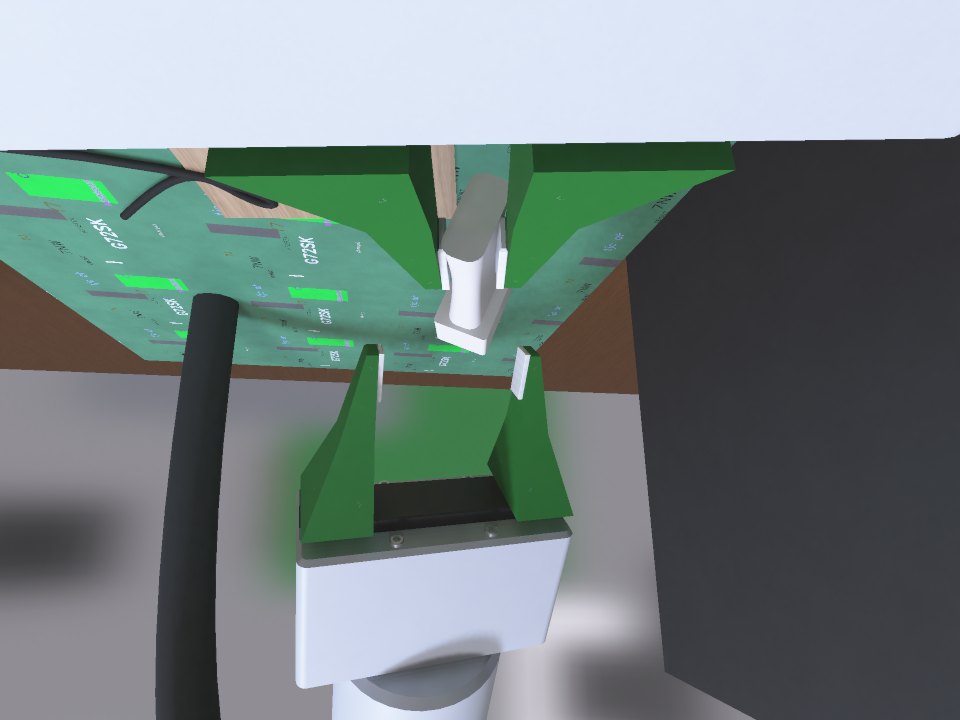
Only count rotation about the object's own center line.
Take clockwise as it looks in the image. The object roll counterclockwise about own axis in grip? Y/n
No
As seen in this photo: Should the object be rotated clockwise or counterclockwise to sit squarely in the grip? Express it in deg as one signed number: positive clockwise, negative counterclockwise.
-23
